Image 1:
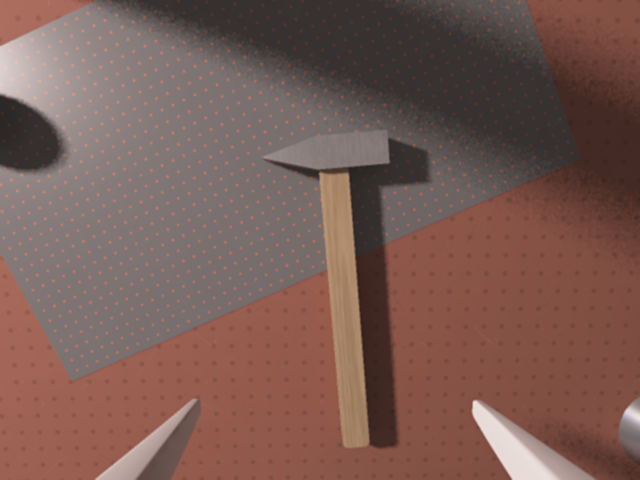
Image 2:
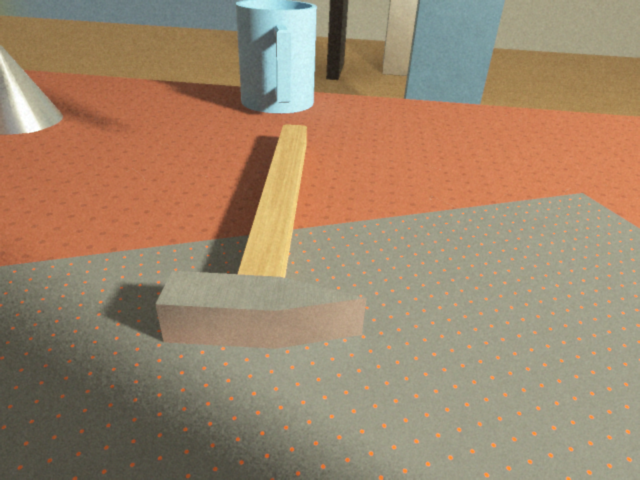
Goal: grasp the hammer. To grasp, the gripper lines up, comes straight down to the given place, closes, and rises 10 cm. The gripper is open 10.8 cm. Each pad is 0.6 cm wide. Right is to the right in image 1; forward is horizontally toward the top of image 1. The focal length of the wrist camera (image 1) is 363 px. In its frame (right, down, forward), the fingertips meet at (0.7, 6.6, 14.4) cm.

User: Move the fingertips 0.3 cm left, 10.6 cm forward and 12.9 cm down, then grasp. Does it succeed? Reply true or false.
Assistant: true

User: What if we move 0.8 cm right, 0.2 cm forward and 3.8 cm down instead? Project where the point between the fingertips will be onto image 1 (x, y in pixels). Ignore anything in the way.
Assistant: (349, 360)

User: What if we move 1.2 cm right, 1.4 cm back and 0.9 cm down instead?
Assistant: (364, 425)

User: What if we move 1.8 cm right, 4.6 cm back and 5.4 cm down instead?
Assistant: (363, 428)

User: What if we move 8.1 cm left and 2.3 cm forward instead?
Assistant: (127, 351)

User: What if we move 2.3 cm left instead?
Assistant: (280, 407)

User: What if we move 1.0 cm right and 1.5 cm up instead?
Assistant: (367, 430)
